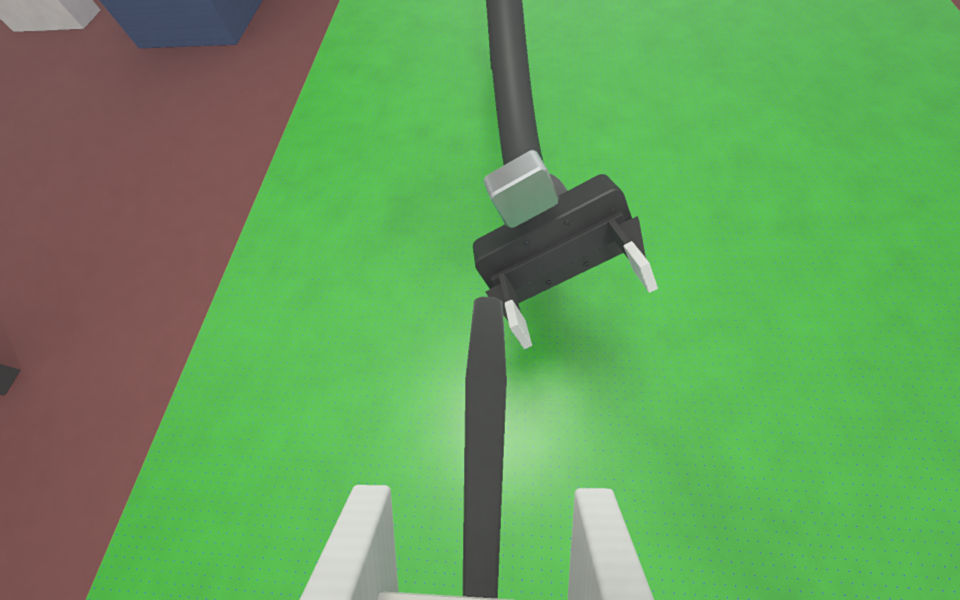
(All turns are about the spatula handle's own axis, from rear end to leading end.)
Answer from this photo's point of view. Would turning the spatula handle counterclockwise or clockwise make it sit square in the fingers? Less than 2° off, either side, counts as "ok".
counterclockwise

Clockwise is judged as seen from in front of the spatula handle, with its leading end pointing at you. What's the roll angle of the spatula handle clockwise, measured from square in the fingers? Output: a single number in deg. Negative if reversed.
-4.9
